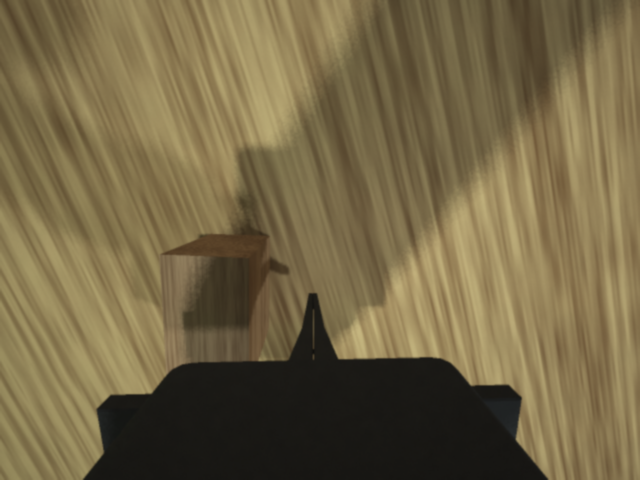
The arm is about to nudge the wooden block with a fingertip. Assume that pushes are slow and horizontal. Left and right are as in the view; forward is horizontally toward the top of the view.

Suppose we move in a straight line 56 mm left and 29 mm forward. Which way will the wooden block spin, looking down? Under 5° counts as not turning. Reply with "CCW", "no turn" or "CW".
CCW

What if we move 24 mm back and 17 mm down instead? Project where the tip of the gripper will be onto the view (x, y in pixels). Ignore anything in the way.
(313, 319)

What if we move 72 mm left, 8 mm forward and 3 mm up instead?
(198, 286)

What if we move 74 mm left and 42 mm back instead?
(202, 357)

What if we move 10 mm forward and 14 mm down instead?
(312, 274)

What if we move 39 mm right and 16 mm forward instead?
(373, 272)

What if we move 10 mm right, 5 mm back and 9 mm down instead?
(328, 297)
